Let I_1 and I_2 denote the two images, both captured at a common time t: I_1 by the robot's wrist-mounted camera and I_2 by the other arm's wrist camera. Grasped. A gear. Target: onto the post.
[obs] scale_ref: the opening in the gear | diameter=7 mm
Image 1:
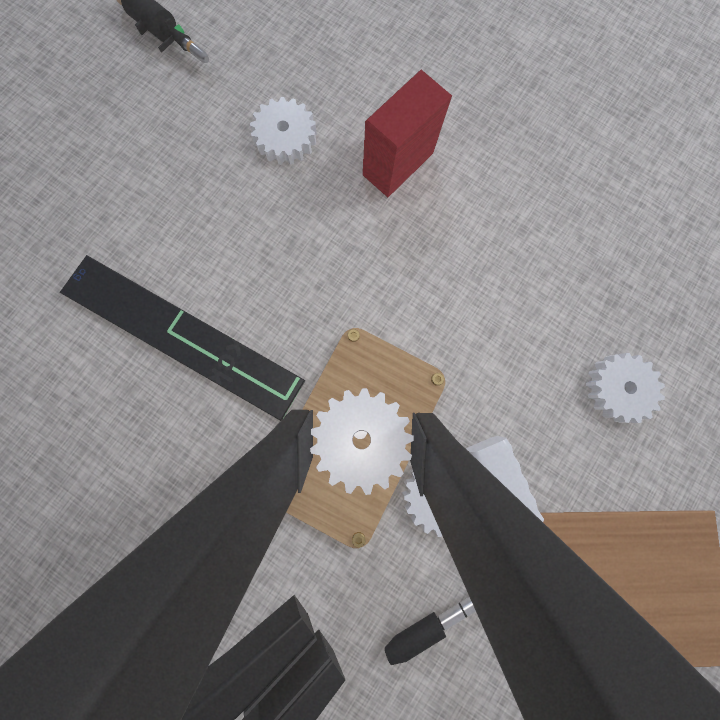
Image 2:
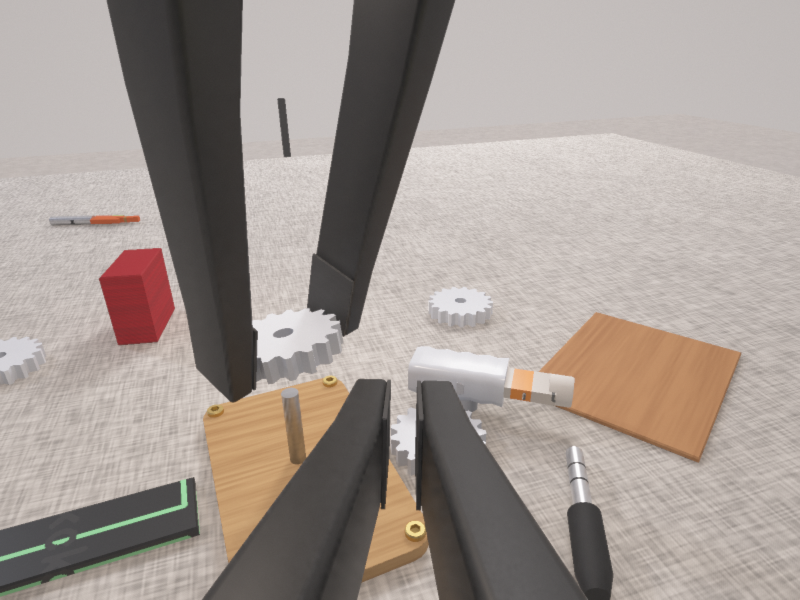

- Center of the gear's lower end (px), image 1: (361, 440)
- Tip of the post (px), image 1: (360, 432)
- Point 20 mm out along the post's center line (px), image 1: (361, 436)
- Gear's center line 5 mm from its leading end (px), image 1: (361, 439)
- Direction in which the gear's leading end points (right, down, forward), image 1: [0.00, 0.25, 0.97]
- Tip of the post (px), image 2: (289, 392)
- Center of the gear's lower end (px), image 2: (288, 353)
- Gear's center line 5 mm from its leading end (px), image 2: (284, 340)
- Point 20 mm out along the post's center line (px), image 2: (283, 343)
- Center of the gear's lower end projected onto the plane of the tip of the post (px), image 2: (293, 394)
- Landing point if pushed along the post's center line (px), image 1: (360, 436)
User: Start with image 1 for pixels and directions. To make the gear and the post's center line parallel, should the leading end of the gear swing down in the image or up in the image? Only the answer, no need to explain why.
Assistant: Up
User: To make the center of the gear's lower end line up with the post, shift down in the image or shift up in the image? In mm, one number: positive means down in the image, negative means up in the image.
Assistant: -1.8
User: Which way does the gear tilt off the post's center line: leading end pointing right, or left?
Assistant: Right
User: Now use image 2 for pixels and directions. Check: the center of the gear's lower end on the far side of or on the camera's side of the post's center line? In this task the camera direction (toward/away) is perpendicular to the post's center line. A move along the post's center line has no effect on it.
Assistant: Camera's side
